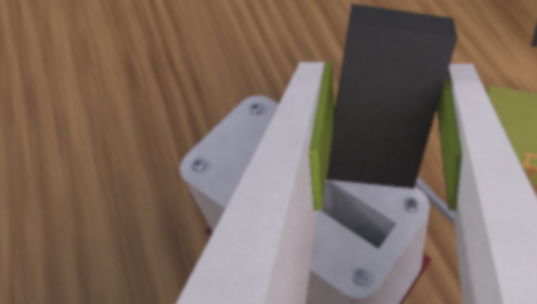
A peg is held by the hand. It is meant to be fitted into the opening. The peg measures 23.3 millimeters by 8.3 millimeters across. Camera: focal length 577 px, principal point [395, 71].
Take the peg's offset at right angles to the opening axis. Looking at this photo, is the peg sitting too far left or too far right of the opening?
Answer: It's sitting too far right.

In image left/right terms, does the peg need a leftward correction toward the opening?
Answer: Yes

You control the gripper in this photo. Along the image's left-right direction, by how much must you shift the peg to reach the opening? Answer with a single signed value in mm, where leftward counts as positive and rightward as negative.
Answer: +5 mm

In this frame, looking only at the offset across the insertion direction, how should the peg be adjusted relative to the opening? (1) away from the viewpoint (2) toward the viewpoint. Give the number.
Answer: 2

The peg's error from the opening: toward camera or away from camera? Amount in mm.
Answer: Away from camera, 4 mm.

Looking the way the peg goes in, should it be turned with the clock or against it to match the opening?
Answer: With it

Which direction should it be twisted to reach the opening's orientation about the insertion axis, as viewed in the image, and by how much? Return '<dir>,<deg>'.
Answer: clockwise,34

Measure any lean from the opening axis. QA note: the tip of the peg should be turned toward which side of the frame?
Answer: Right

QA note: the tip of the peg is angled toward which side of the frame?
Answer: Left

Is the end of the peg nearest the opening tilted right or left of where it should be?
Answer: left

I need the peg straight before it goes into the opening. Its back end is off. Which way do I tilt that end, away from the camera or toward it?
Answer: Toward the camera.

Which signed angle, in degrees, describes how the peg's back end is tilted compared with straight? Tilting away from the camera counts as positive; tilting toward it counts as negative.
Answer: +15°
